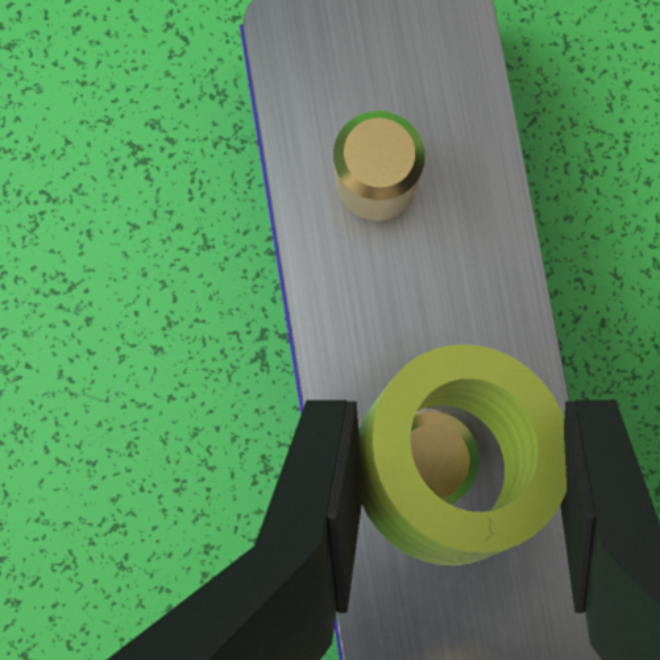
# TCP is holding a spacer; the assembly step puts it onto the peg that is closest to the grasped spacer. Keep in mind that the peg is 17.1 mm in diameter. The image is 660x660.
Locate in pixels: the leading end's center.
[447, 465]
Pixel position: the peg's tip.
[433, 461]
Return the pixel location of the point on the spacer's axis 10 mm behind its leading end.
[467, 449]
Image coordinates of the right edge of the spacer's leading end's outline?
[535, 468]
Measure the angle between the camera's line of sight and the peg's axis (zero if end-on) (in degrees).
7 degrees
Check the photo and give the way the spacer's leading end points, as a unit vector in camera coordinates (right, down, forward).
[-0.31, 0.42, 0.85]
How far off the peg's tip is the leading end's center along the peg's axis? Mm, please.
Hard to tell when looking along the axis: about 15 to 31 mm. A side view would settle it.
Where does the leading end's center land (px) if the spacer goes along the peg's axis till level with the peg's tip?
[436, 454]
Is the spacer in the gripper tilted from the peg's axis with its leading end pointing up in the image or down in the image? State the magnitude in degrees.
Down, 18 degrees
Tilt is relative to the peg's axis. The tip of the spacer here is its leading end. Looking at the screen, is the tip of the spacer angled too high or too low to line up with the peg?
Too low
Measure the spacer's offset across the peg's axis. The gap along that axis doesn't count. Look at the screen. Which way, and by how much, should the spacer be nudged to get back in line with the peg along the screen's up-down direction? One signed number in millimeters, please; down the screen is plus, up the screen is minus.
+1.2 mm
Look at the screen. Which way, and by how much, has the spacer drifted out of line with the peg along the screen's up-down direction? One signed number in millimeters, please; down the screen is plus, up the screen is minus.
-1.2 mm
